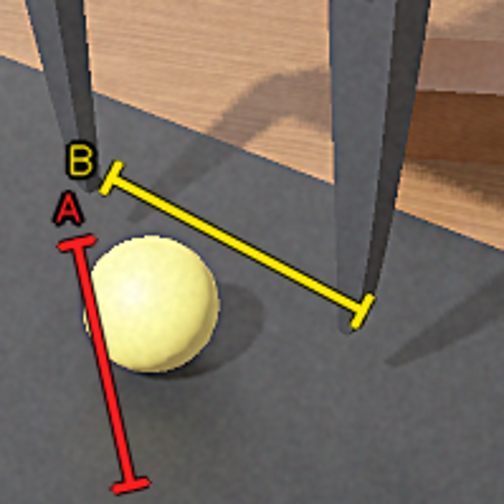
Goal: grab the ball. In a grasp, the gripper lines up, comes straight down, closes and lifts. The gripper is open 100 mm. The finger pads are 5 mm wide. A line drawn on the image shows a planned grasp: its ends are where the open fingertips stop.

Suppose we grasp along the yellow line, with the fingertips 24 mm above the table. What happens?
The fingers miss it, and close on air.
